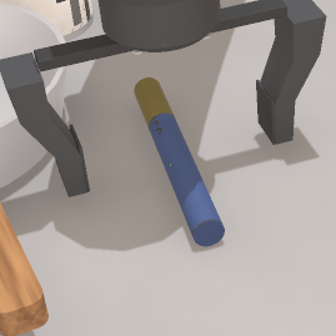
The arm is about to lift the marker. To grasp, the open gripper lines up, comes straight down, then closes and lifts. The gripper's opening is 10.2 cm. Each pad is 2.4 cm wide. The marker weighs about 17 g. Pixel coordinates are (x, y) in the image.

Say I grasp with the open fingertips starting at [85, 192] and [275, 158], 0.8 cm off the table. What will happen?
It's held firmly, and lifts cleanly.
